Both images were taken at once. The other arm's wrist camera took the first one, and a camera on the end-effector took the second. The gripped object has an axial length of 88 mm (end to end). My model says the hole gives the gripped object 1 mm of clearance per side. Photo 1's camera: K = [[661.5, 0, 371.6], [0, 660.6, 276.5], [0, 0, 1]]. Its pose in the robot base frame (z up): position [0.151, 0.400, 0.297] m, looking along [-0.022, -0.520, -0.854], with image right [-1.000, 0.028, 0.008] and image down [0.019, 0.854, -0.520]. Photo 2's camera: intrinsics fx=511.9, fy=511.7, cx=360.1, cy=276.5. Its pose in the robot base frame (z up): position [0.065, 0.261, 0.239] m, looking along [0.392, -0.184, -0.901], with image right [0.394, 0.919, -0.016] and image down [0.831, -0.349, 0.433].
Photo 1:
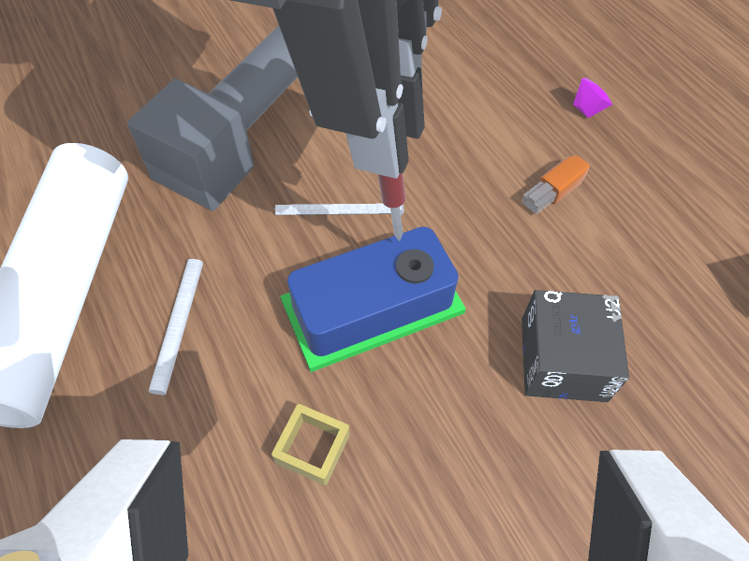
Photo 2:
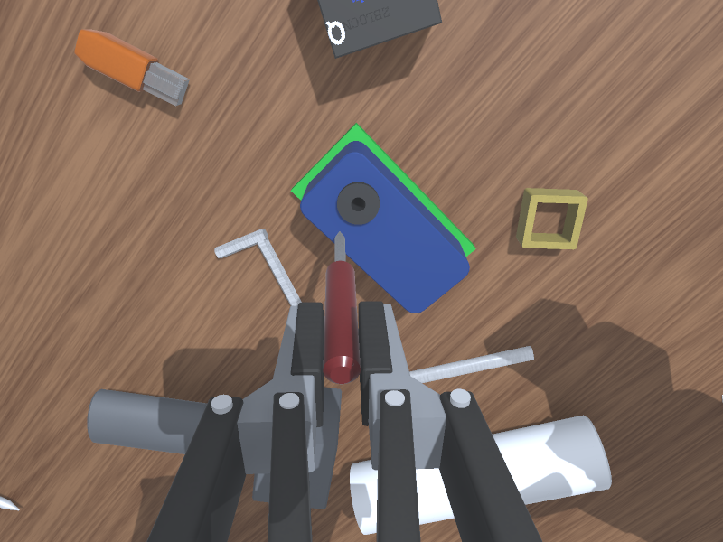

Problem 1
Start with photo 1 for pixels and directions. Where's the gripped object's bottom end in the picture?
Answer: (399, 240)

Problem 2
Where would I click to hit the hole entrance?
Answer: (414, 264)

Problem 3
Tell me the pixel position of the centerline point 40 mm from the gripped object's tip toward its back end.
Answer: (392, 189)

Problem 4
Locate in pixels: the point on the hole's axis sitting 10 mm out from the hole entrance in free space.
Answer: (416, 253)

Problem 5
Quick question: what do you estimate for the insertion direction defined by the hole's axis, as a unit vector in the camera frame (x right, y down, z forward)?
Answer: [-0.01, 0.52, 0.85]

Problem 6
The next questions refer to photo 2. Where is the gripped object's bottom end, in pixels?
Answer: (339, 232)

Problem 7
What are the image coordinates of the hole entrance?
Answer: (358, 204)

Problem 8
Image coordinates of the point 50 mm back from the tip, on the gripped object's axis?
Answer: (340, 298)

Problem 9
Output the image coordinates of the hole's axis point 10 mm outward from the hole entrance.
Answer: (357, 212)

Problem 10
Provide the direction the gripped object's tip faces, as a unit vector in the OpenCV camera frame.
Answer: [-0.04, -0.53, 0.85]

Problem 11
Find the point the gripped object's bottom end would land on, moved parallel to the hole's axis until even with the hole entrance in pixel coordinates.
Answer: (340, 228)

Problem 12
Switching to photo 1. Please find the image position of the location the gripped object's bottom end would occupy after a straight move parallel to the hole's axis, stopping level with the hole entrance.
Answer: (399, 245)

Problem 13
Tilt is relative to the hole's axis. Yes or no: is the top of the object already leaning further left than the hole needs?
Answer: yes

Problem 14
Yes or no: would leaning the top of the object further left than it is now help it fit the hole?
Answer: no

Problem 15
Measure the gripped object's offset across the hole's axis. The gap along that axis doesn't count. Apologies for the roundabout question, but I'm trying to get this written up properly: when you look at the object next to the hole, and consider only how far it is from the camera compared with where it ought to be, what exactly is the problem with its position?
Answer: It's too far from the camera
